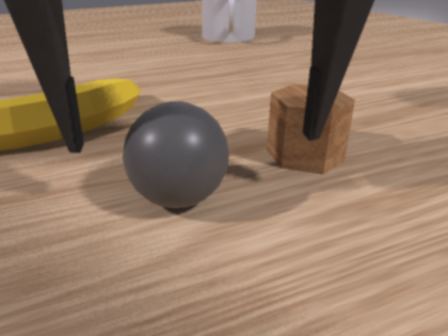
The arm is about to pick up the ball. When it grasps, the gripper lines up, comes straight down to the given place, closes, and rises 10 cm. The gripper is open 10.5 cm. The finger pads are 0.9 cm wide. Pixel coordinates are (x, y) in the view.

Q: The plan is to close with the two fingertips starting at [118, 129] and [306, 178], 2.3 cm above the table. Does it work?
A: Yes.
